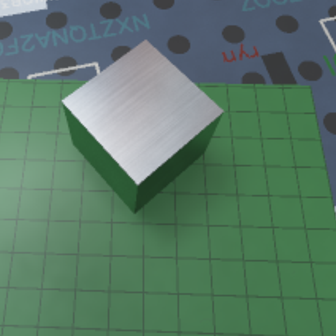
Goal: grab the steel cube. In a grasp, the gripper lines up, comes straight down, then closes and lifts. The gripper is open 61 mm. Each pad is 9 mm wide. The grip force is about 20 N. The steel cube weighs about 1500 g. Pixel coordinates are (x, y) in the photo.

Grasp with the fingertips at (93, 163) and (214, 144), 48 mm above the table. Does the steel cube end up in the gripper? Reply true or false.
false
